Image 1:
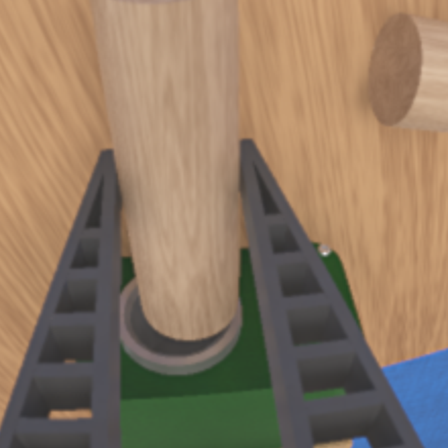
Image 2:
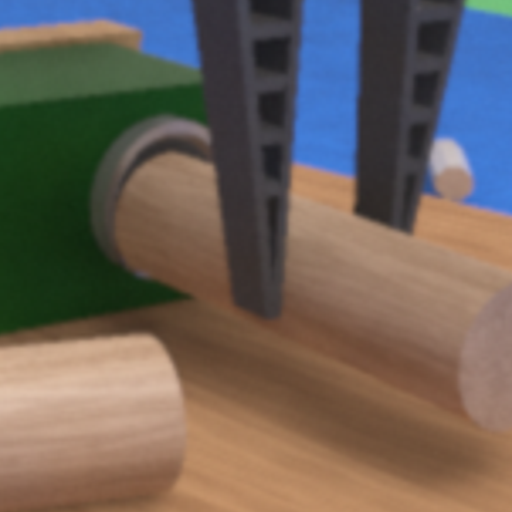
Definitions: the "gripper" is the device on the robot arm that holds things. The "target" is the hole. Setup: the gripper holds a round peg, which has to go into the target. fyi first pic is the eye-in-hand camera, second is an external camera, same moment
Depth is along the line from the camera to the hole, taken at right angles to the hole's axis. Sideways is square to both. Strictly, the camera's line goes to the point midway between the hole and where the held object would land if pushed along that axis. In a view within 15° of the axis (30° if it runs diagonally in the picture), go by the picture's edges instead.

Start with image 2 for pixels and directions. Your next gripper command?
Shift the round peg 3.8 mm toward the top of the picture and 2.9 mm further from the camera. Then push it straight in.
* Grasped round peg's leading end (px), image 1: (190,299)
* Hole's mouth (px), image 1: (177,311)
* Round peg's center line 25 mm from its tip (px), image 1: (185,250)
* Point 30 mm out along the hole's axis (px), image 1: (171,252)
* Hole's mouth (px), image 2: (171,200)
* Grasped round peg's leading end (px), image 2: (164,214)
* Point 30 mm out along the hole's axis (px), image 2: (248,231)
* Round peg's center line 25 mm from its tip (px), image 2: (229,240)
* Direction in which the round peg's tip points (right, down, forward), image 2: [-0.52, -0.14, 0.84]
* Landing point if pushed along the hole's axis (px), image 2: (157,211)
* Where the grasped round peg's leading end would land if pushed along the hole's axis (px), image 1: (190,304)
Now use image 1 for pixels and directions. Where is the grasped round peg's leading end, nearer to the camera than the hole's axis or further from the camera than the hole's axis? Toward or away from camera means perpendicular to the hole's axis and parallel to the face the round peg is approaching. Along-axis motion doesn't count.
Further
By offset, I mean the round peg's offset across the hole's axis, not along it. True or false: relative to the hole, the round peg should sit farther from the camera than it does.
False
